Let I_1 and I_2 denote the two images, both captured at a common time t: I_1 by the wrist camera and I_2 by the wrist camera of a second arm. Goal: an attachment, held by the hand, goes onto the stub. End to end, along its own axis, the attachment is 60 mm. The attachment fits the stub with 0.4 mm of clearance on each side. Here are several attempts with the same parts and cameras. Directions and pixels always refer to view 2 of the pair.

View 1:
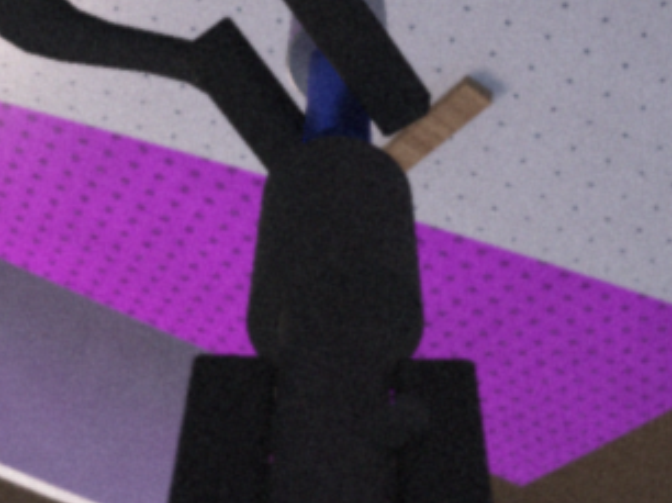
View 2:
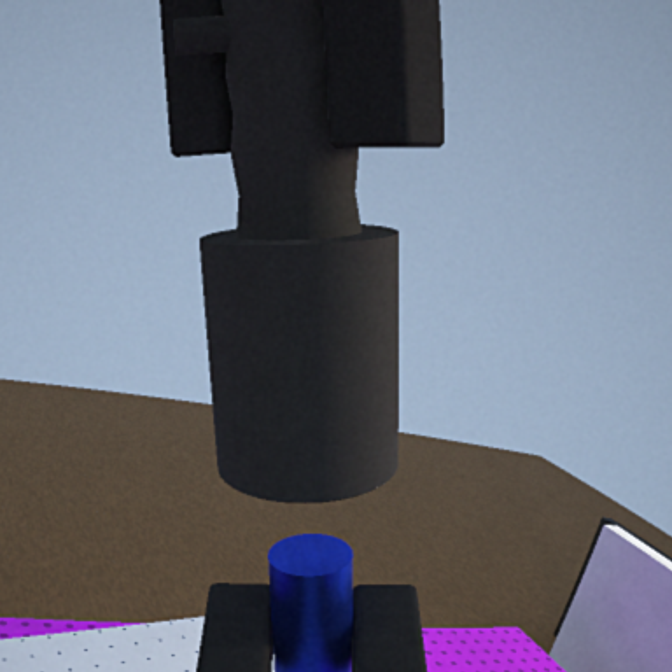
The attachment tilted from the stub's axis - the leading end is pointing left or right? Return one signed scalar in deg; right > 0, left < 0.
0

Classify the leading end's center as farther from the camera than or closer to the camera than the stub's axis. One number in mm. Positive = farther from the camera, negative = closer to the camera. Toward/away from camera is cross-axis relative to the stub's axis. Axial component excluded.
0.0

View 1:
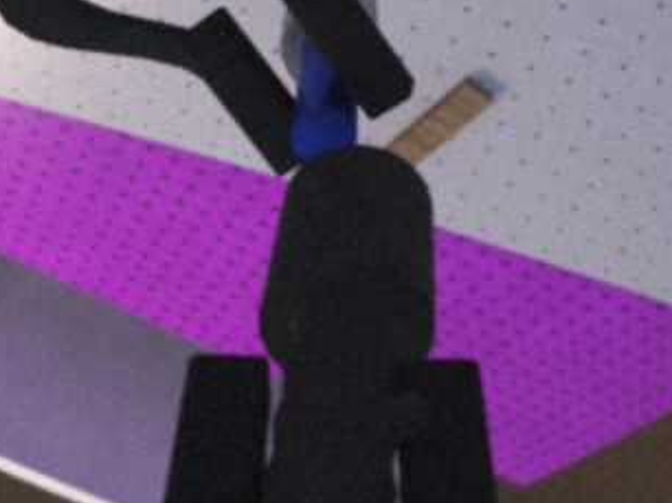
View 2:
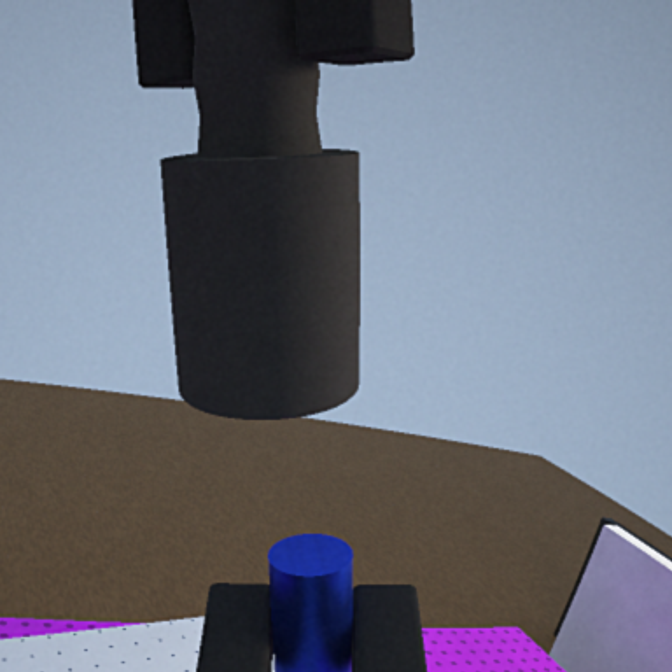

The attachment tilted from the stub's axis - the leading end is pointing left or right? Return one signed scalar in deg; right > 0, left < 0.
-1

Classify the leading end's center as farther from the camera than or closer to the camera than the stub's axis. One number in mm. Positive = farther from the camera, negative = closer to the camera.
3.1

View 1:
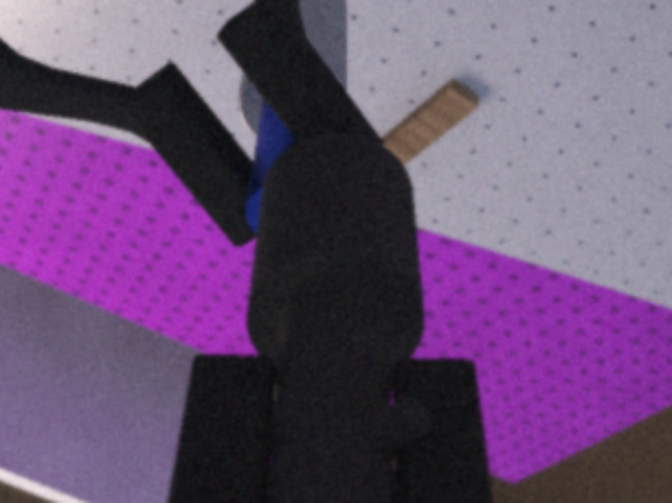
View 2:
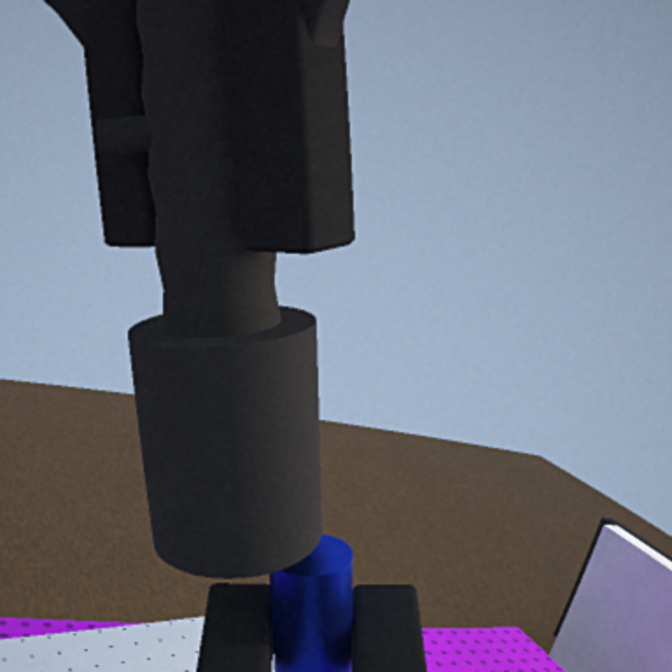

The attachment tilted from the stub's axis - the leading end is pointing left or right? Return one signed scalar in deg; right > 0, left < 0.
0

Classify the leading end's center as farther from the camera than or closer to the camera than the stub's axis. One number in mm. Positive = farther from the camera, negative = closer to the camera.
1.6

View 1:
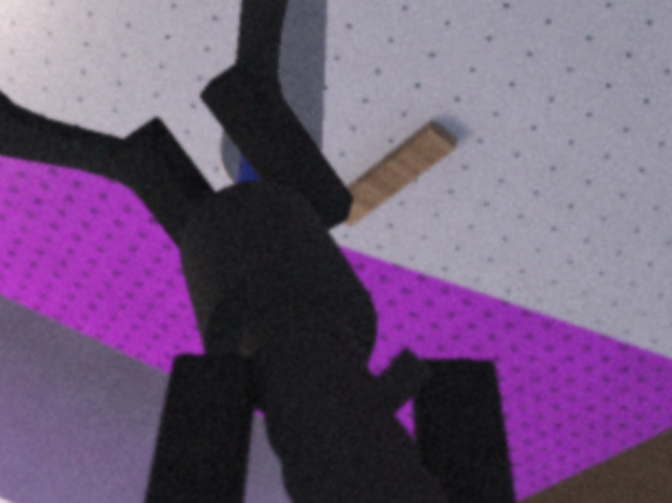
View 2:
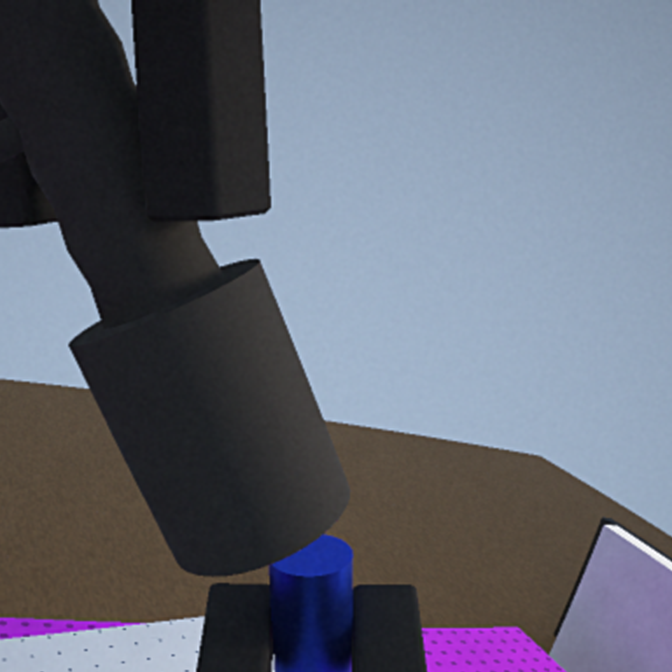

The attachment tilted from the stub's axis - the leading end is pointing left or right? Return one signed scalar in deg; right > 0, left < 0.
19

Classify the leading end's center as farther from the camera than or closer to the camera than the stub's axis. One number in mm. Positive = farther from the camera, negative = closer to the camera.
-5.8

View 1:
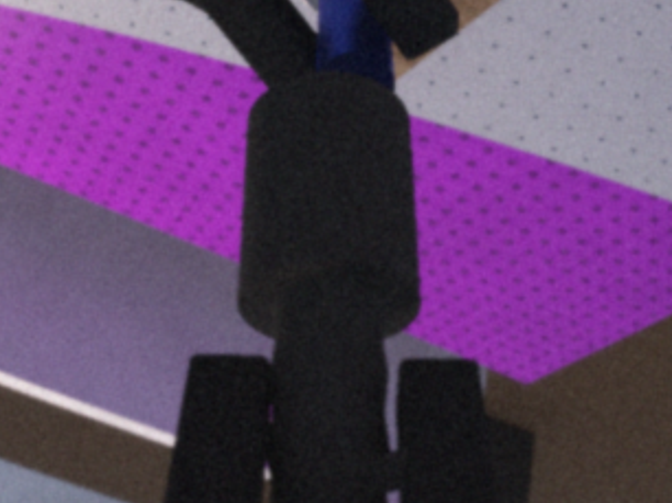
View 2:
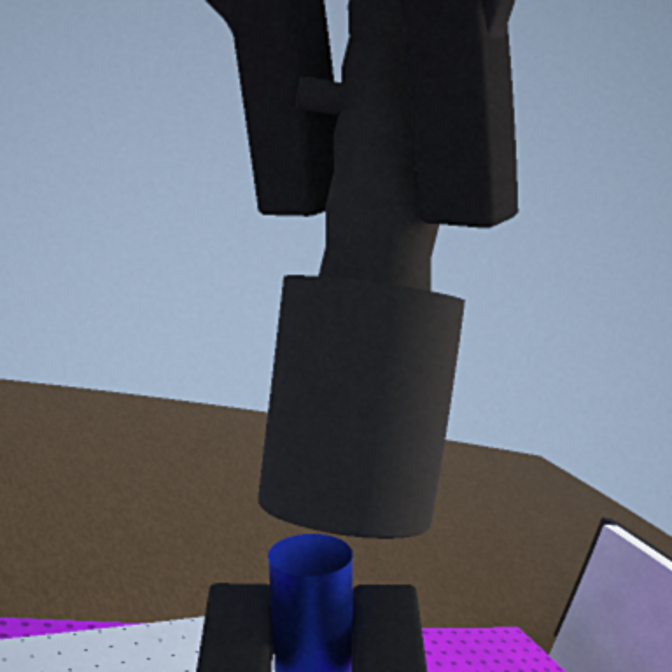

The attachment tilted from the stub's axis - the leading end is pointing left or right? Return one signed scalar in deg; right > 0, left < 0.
-9

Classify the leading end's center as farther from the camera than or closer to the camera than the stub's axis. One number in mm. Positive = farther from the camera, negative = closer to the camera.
-0.2

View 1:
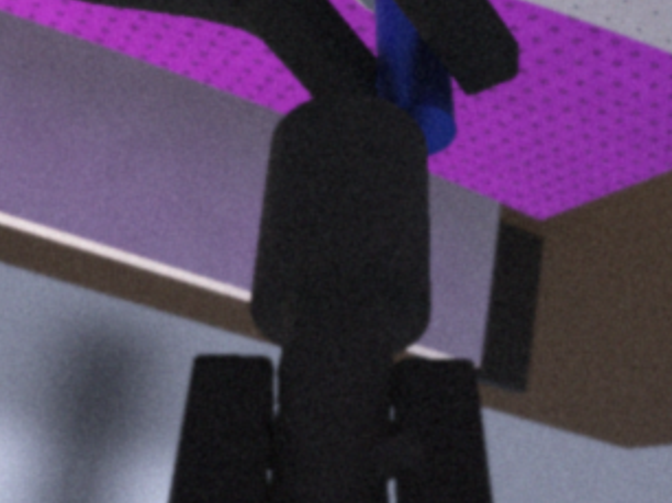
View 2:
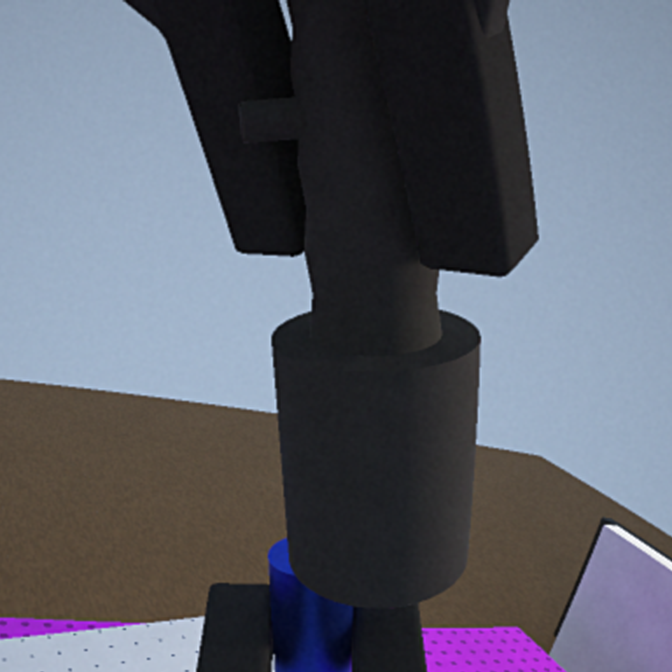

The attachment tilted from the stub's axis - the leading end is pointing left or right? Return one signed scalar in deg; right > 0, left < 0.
1

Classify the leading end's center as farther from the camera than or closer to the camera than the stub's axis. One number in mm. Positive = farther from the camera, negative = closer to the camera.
-4.0
